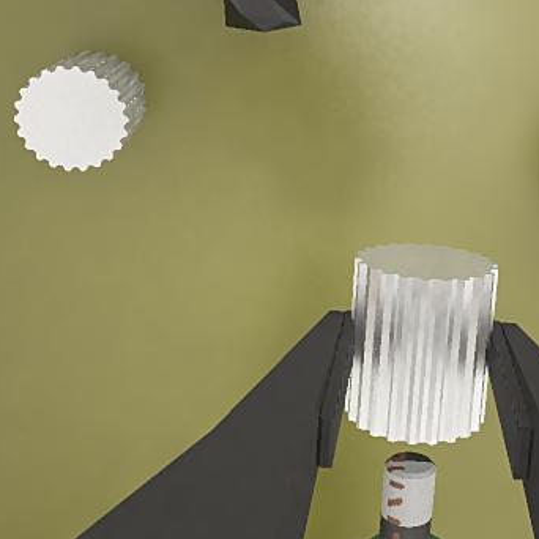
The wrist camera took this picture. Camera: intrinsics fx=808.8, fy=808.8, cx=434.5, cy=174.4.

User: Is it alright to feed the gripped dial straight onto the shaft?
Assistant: Yes. It's lined up and straight, so push it straight on.
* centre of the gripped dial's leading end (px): [414, 411]
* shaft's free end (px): [410, 462]
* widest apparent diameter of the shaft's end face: 44 px
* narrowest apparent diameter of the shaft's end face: 22 px
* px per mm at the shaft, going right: 6.6
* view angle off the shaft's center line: 62°
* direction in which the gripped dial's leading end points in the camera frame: [-0.08, 0.99, 0.15]
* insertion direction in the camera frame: [-0.09, 0.99, 0.14]
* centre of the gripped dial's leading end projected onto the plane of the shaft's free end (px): [410, 462]
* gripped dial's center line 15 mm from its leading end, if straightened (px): [423, 315]
